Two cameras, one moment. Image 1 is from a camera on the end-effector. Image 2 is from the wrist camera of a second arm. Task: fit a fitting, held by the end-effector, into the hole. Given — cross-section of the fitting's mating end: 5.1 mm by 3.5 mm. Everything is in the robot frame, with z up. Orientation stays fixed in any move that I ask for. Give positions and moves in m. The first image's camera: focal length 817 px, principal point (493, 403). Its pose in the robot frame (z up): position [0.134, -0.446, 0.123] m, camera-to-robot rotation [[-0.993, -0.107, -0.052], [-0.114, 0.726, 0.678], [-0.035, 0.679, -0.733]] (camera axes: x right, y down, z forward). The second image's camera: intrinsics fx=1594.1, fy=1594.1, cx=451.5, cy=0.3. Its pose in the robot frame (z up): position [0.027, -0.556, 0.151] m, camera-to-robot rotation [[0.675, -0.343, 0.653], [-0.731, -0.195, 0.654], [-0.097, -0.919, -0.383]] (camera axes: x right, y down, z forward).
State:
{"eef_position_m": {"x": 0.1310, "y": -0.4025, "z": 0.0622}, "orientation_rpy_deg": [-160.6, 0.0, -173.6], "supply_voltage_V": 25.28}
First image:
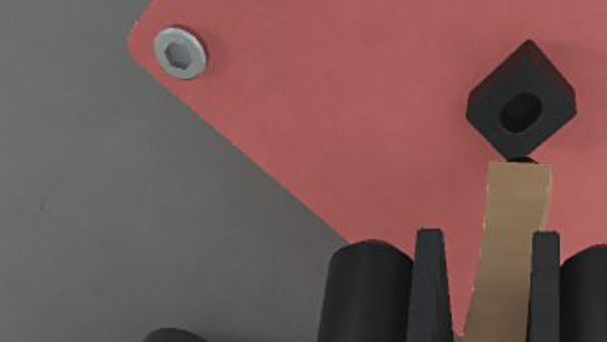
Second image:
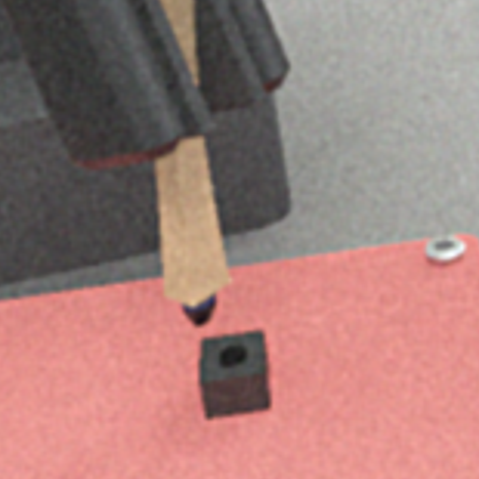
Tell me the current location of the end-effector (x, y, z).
{"x": 0.1310, "y": -0.4025, "z": 0.0622}
